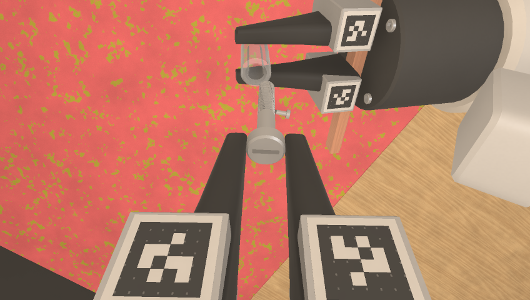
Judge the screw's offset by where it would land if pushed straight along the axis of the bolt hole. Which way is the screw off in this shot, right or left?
It's off to the right.
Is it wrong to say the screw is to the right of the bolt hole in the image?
No
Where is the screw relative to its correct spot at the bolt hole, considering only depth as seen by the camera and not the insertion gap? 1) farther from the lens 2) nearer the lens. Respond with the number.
1
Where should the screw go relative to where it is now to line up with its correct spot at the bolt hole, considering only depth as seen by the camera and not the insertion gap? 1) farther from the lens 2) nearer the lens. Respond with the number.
2
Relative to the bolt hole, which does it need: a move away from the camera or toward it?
toward
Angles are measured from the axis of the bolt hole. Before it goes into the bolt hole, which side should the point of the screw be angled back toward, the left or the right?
It should be angled back toward the left.
